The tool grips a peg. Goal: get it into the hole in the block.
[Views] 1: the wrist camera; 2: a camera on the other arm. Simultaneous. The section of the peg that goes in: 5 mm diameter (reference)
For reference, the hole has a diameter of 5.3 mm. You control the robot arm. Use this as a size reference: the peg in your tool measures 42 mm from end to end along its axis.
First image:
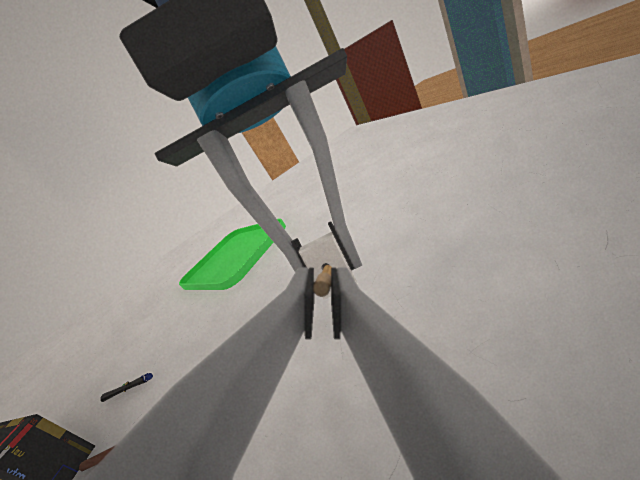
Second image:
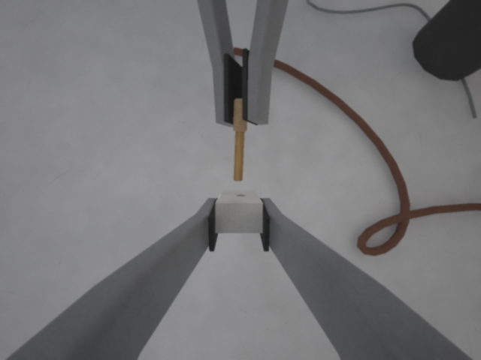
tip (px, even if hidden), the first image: [328, 269]
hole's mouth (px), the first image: [325, 267]
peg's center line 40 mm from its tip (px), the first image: [321, 287]
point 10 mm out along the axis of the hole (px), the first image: [326, 272]
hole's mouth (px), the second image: [240, 195]
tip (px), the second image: [237, 180]
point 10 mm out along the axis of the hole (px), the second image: [240, 177]
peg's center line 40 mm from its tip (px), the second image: [241, 103]
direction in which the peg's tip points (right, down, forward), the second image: [-0.04, 0.98, 0.20]
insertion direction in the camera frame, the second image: [0.00, 1.00, 0.09]
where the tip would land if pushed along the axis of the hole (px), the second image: [237, 195]
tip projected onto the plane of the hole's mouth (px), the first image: [327, 265]
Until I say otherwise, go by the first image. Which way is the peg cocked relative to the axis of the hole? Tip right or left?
right
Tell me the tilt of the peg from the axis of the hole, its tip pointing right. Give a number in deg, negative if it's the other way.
5
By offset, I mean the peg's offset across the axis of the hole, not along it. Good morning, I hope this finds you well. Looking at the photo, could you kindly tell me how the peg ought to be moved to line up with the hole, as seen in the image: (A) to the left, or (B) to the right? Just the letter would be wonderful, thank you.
A
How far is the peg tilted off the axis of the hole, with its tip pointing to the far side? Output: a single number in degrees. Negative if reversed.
5
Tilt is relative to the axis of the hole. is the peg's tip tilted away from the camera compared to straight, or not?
yes
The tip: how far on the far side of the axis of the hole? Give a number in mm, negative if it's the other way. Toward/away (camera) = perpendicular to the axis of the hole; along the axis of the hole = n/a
-1
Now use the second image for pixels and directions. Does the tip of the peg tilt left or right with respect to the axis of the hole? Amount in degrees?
left, 2°
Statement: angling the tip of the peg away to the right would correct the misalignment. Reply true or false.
true
